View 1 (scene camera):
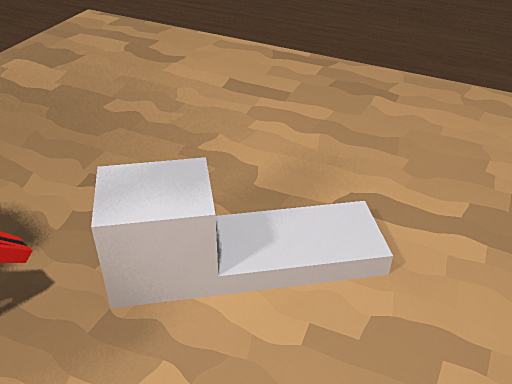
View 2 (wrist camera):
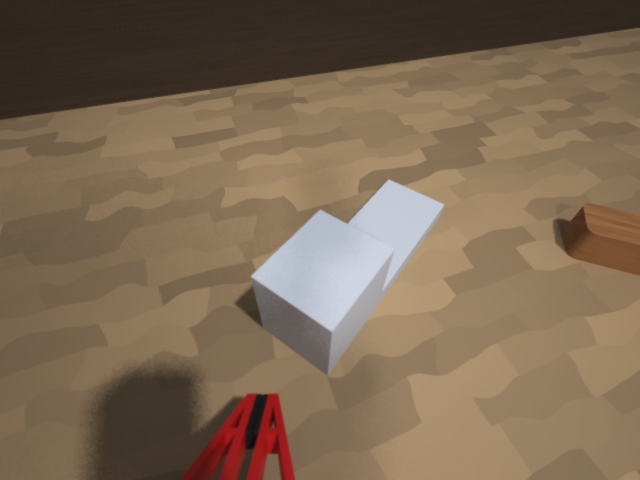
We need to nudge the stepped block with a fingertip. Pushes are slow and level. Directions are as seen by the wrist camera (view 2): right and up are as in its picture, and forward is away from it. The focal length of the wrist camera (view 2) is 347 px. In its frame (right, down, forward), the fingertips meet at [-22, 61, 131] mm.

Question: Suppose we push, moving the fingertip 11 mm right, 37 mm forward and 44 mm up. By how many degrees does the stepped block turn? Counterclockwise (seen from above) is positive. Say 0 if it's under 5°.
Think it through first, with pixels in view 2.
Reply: The push goes from [262, 401] to [298, 275].
In view 2, it goes mostly up.
The center of mass is at [345, 271]. Projected to the push's height, it's at [347, 255].
The push's line passes left of the center of mass.
Pushing up, left of the center of mass, turns it clockwise.
Answer: -10
